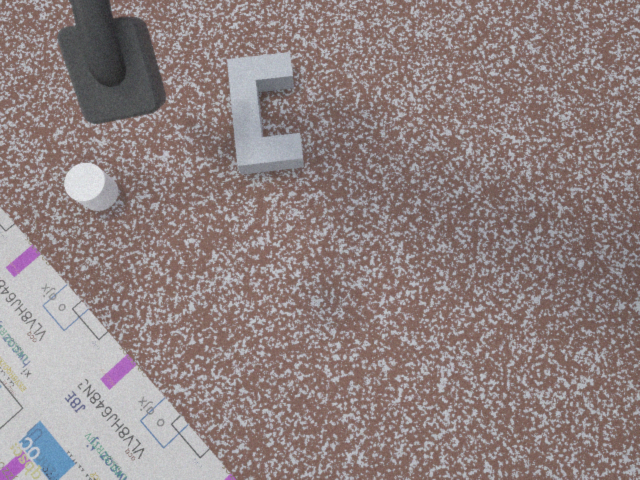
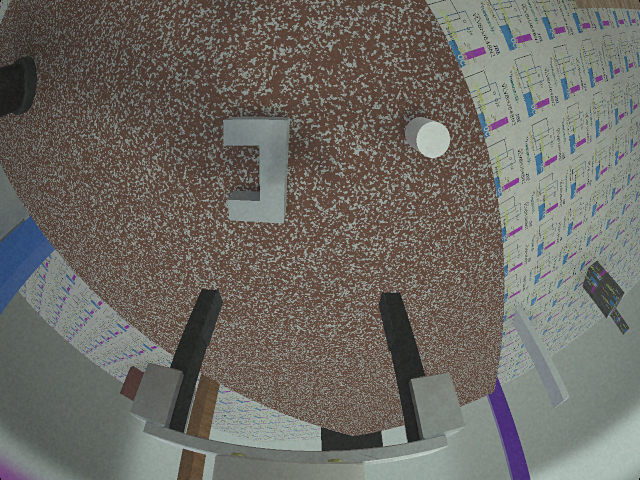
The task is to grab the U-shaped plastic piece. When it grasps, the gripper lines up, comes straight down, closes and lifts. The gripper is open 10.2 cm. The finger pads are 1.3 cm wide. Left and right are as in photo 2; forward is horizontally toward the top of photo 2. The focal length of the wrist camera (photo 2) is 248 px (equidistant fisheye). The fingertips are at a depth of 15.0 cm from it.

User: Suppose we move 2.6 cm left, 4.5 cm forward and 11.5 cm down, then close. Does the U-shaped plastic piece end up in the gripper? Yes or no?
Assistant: Yes
